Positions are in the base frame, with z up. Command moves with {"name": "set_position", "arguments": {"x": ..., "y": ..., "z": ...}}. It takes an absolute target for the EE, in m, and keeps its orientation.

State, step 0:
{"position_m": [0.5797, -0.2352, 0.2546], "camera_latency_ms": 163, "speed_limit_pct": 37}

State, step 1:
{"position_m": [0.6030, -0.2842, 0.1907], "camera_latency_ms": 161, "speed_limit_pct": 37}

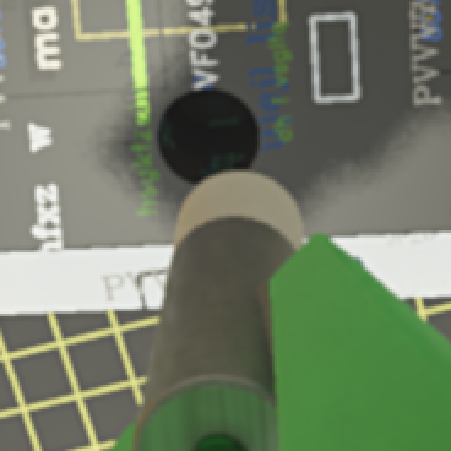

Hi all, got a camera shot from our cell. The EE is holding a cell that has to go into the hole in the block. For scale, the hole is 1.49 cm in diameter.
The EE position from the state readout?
[0.6030, -0.2842, 0.1907]
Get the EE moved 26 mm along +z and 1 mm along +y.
{"name": "set_position", "arguments": {"x": 0.6030, "y": -0.2832, "z": 0.2167}}
